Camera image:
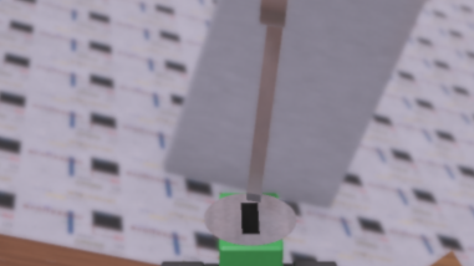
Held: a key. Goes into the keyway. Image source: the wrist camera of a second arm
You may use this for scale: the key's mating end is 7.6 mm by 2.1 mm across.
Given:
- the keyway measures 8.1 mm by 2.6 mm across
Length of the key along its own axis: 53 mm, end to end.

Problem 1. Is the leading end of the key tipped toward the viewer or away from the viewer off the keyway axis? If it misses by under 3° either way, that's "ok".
ok
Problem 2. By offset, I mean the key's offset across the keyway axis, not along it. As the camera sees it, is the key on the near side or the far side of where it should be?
the far side
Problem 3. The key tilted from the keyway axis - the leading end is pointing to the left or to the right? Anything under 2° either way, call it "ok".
Left
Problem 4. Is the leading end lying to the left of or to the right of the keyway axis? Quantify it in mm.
0.6 mm right
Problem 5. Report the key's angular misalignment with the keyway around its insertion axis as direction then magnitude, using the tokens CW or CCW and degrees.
CW 9
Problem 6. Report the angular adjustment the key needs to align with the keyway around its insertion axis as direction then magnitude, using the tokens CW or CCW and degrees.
CCW 9
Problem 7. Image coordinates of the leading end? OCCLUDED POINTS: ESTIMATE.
[254, 197]
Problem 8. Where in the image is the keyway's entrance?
[250, 218]
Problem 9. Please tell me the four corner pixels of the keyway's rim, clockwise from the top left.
[240, 203], [257, 203], [259, 234], [241, 234]
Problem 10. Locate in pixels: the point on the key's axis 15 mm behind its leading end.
[266, 106]
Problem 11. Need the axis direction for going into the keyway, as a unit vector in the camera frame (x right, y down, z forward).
[0.00, 0.80, 0.61]
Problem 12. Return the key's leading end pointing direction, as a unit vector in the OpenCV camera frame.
[-0.08, 0.79, 0.61]
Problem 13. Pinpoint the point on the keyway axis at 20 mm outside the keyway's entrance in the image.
[253, 94]
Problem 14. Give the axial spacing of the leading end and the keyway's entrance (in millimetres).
1.5
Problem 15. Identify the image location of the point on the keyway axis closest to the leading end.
[250, 209]
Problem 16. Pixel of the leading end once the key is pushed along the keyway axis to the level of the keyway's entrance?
[254, 205]
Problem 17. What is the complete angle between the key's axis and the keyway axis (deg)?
5
